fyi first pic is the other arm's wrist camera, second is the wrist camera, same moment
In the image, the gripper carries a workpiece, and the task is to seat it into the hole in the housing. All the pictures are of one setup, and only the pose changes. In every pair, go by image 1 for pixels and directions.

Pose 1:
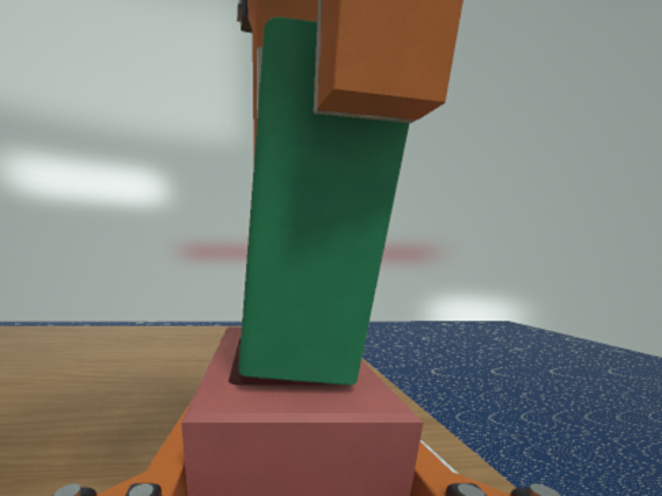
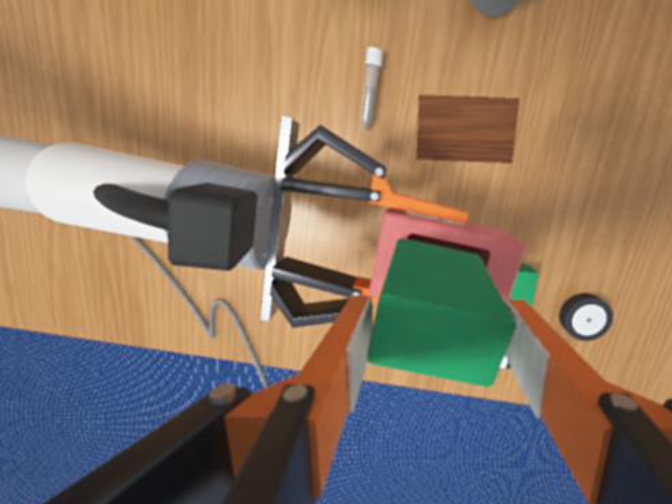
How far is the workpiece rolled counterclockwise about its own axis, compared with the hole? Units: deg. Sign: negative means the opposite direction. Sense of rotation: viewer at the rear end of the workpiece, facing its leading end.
0
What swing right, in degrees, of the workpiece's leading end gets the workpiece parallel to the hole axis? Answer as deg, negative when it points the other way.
5
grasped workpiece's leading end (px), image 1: (289,351)

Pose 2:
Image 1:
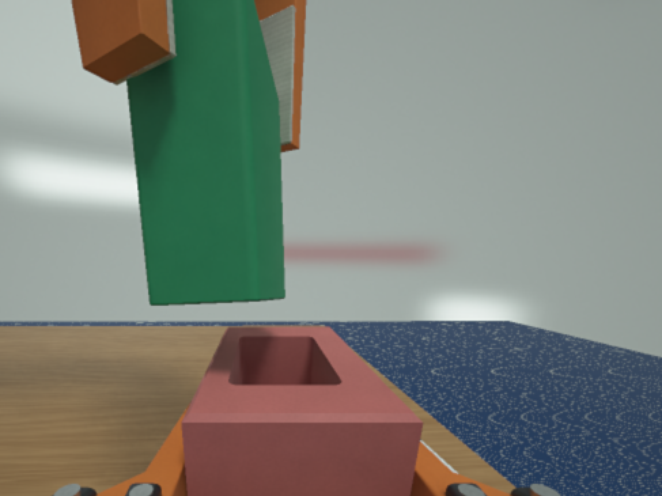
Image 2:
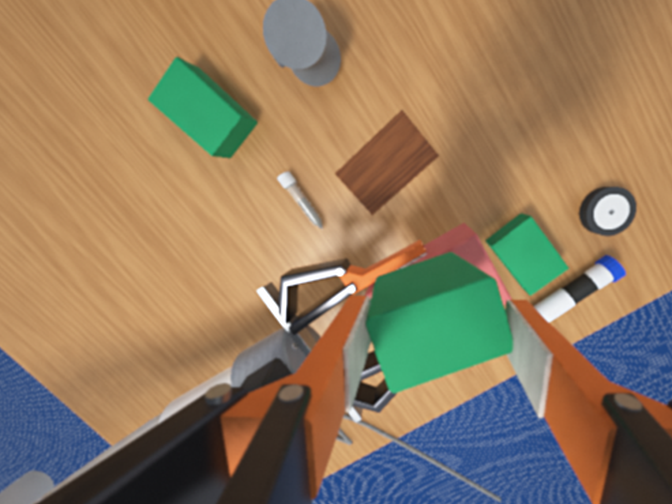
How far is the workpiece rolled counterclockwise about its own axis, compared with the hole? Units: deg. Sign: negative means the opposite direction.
-13
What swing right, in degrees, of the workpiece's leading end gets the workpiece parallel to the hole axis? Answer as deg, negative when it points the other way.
-2
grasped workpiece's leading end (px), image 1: (230,301)

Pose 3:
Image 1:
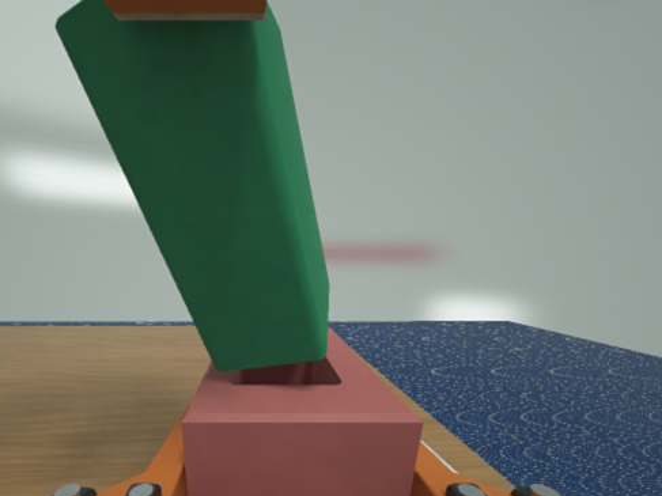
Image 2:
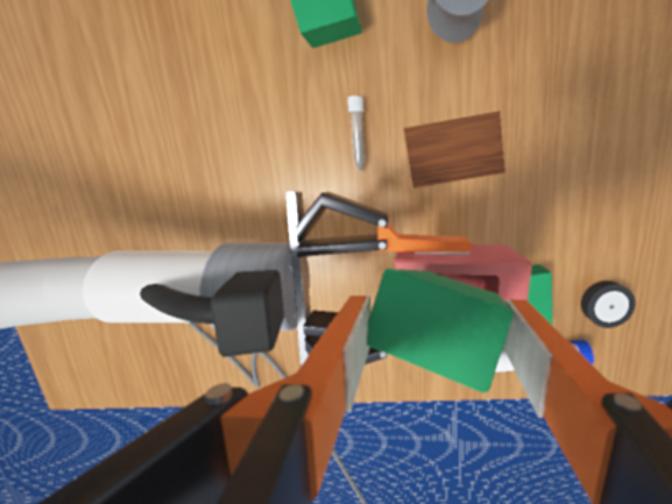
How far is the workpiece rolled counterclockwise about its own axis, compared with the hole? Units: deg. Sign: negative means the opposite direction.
-15
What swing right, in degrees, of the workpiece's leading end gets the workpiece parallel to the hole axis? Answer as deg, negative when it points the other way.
-16
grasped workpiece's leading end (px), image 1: (281,321)

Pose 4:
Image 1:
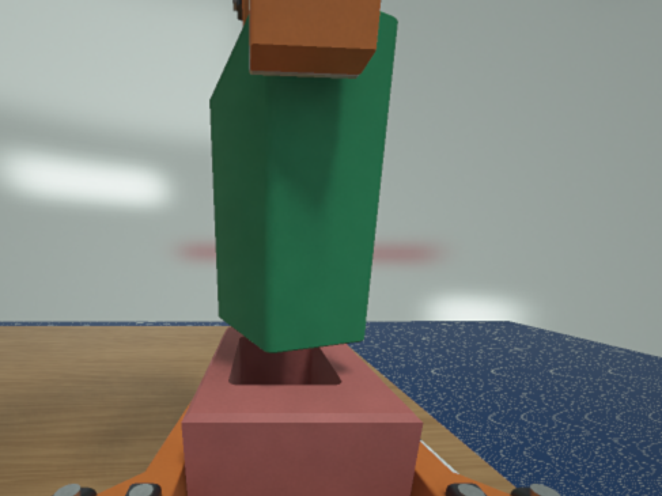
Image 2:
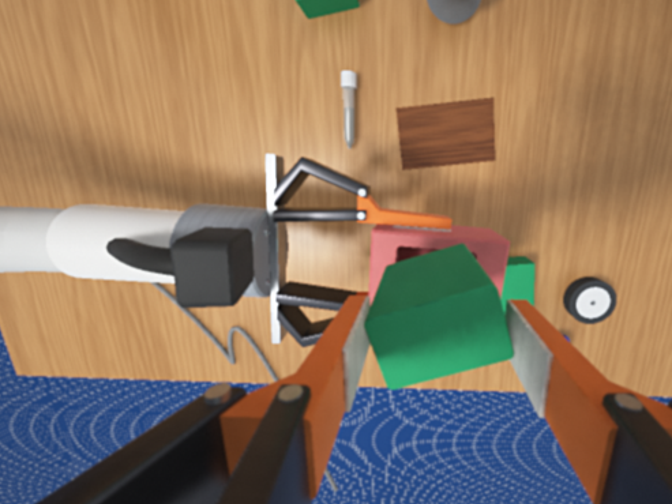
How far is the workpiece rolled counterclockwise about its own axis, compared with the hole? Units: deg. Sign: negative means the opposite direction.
22
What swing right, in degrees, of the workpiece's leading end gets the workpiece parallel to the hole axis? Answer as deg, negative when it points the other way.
0
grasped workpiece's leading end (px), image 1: (279,327)
